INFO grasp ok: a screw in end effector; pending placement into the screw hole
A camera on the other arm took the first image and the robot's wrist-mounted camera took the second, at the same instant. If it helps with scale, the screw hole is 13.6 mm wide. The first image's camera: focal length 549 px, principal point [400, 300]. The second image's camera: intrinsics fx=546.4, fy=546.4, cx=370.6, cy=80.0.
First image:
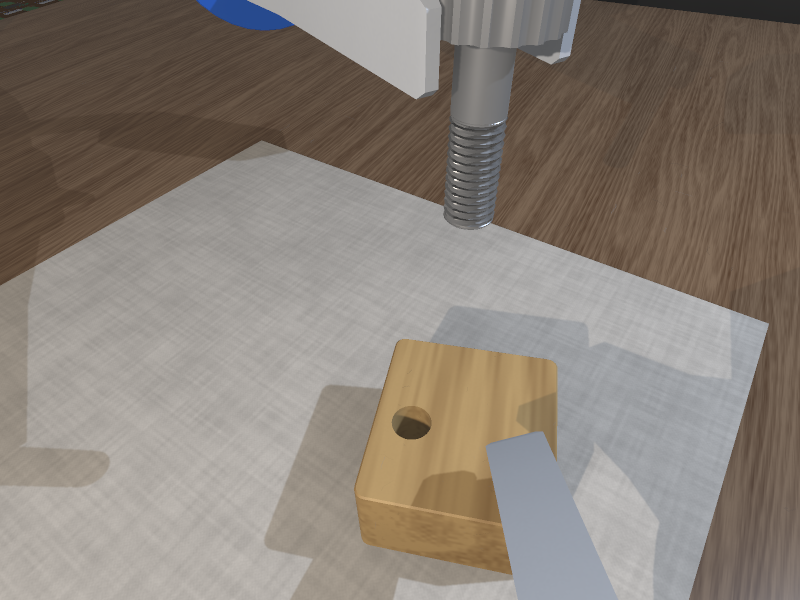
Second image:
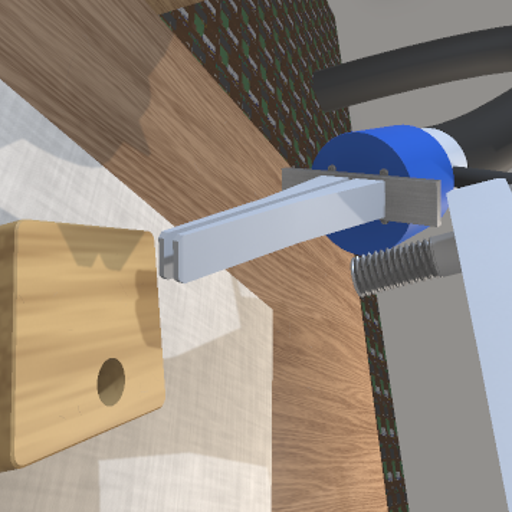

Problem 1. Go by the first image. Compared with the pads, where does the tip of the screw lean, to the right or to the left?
left
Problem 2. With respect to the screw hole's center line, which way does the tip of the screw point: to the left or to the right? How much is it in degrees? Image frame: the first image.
left, 1 degree
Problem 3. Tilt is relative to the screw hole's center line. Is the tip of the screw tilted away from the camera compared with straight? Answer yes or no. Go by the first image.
no
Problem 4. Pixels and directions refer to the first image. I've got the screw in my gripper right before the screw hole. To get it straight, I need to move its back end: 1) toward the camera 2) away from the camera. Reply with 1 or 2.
1
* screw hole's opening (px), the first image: [411, 422]
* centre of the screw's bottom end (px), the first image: [468, 216]
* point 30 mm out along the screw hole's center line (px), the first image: [411, 365]
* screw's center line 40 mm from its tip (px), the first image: [486, 34]
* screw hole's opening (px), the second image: [111, 381]
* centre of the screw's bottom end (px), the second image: [356, 277]
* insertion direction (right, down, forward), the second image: [-0.96, 0.27, 0.12]
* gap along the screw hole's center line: 84 mm
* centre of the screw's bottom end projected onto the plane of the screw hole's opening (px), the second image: [104, 337]
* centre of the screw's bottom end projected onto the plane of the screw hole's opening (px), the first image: [451, 422]
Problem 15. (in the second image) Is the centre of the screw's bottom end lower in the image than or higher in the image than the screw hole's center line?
higher
